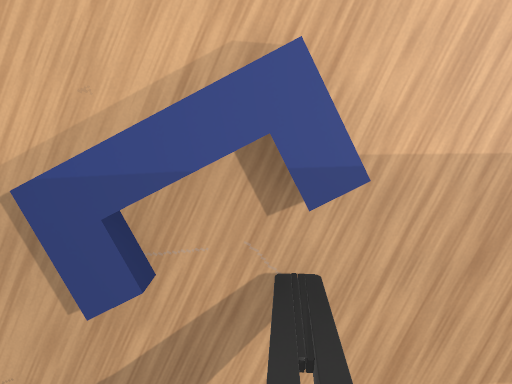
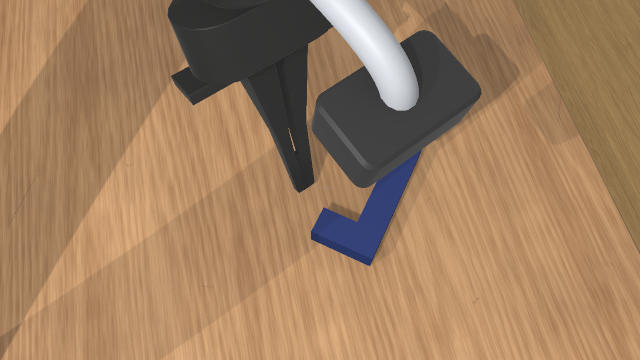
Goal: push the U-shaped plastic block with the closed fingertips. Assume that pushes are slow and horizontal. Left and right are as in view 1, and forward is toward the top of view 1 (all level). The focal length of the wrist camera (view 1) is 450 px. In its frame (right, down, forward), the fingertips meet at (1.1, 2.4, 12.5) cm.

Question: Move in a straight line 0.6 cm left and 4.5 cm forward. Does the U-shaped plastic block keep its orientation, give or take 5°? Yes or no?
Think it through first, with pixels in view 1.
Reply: The push goes from (297, 279) to (275, 113).
In view 1, it goes mostly up.
The center of mass is at (185, 168).
The push's line passes right of the center of mass.
Pushing up, right of the center of mass, turns it counterclockwise.
Answer: No

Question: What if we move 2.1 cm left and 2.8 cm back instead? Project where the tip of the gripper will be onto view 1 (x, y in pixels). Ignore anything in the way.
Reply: (224, 372)
